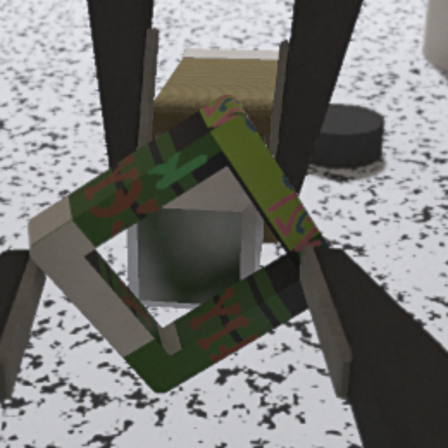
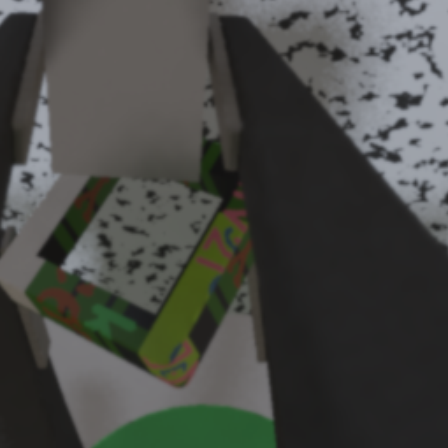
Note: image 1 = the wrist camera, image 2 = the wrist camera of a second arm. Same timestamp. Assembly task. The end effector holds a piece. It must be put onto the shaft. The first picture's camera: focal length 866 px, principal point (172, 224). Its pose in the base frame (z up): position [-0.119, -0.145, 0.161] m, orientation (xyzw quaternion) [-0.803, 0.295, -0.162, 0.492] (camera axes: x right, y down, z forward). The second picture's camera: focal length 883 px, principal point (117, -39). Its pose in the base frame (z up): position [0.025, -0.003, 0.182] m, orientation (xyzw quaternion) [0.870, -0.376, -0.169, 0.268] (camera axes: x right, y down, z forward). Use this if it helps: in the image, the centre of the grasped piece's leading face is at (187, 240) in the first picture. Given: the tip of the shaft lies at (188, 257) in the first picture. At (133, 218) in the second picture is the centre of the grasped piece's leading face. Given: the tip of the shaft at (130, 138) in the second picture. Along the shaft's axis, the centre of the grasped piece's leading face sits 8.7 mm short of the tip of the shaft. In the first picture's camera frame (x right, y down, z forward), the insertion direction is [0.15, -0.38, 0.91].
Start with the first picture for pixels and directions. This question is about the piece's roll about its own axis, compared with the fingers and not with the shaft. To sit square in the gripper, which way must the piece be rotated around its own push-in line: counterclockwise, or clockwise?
It must be rotated clockwise, by 31 degrees.

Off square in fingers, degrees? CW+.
-31°

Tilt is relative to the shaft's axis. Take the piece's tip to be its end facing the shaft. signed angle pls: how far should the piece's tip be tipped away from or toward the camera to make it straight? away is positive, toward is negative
+4°

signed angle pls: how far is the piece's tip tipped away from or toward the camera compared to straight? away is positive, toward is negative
-4°

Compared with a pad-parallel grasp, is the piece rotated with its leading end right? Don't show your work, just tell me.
No

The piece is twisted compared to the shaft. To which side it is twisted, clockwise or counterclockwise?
Counterclockwise

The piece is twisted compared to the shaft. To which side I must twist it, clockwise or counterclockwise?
Clockwise

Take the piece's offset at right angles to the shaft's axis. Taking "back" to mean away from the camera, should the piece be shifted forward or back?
back

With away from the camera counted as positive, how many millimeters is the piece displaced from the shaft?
-7 mm

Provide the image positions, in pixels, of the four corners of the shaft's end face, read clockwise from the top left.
(136, 206), (241, 211), (239, 306), (138, 300)

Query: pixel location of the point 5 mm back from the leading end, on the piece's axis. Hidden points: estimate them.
(194, 261)

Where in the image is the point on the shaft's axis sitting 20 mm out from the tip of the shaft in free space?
(167, 323)

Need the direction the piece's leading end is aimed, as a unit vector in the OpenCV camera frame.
[-0.18, -0.52, 0.84]

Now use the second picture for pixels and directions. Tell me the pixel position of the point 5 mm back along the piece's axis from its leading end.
(144, 238)

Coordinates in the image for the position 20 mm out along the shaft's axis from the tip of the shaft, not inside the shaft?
(129, 237)

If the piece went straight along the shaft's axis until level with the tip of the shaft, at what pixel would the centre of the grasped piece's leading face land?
(133, 172)

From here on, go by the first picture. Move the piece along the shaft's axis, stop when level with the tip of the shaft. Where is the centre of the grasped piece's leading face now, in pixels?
(195, 216)

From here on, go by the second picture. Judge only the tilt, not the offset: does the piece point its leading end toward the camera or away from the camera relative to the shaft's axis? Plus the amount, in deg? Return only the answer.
8° toward

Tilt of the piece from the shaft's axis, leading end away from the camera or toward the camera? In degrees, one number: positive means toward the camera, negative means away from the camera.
8
